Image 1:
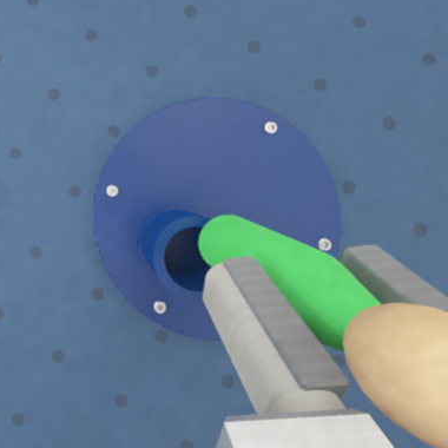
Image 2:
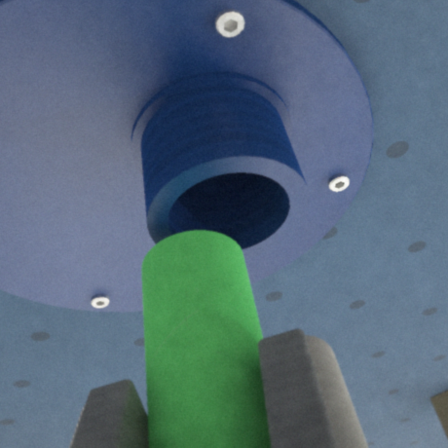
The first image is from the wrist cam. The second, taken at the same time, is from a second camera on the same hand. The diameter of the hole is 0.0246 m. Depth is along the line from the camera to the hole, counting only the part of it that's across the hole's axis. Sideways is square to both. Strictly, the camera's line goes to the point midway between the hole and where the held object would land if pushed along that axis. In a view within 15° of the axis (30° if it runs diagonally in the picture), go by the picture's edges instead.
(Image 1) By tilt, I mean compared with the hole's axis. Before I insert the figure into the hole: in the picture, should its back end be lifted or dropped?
Lifted

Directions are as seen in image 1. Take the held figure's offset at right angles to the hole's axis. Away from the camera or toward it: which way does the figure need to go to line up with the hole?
toward

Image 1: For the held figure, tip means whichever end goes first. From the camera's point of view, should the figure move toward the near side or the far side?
Toward the near side.

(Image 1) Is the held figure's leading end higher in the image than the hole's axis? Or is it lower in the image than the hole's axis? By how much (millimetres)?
Higher, 11.0 mm

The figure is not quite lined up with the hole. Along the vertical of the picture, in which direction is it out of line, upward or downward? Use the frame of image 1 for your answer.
Upward
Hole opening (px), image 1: (196, 258)
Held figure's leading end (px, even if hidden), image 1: (227, 242)
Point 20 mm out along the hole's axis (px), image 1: (223, 278)
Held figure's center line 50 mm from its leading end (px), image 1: (371, 334)
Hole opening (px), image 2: (229, 215)
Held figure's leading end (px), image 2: (193, 264)
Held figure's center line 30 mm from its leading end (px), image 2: (213, 411)
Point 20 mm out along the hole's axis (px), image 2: (249, 305)
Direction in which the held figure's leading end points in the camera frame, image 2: [-0.14, -0.62, 0.77]
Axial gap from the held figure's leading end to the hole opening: 4.2 mm
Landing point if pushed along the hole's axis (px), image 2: (190, 247)
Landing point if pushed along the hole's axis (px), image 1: (221, 239)

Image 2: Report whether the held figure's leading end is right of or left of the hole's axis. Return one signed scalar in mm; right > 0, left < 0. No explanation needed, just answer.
-9.0

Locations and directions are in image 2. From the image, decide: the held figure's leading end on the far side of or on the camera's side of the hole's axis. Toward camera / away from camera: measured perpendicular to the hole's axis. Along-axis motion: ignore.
Far side
